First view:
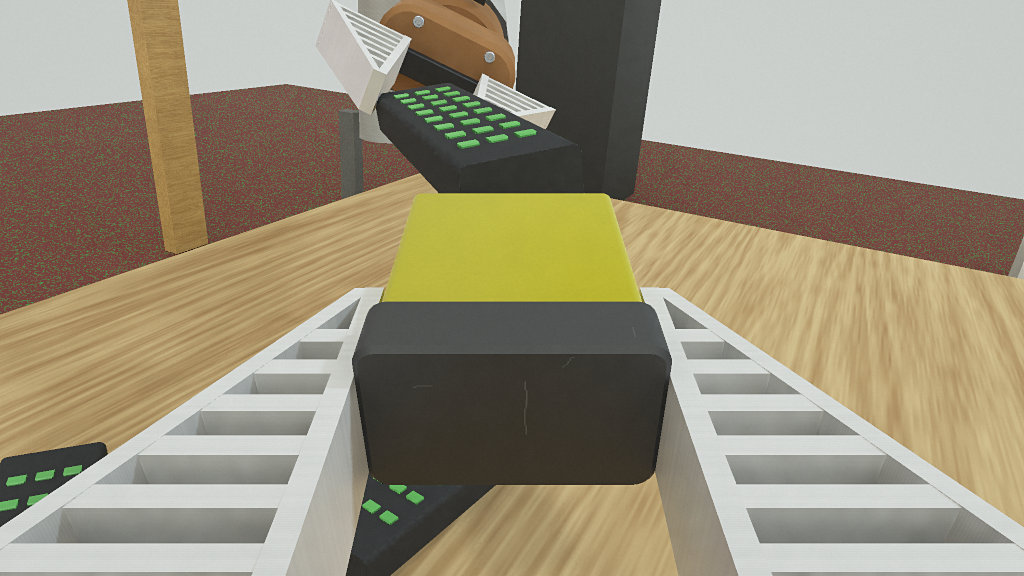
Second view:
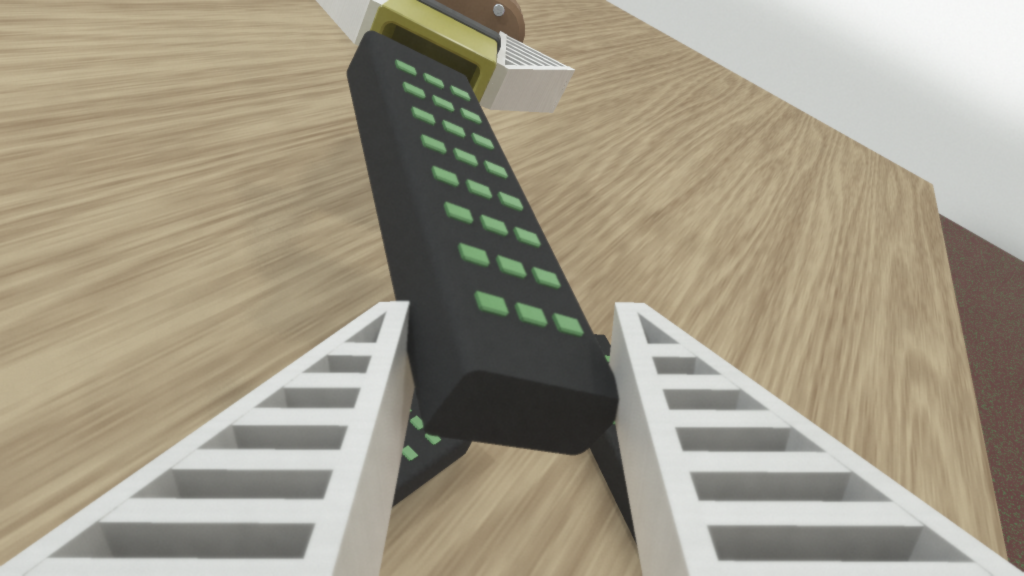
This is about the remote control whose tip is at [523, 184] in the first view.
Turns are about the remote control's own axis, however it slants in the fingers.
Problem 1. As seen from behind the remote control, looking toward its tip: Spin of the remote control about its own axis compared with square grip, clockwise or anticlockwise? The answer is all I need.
Clockwise
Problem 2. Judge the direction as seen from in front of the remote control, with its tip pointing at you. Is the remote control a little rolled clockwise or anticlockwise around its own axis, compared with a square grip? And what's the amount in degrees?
33° anticlockwise
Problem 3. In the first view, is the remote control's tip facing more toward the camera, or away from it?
Toward
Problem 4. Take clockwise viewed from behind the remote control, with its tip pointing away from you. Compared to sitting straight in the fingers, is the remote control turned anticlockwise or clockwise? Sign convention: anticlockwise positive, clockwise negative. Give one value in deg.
-33
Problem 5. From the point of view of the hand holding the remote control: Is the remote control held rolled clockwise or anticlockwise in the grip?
Clockwise
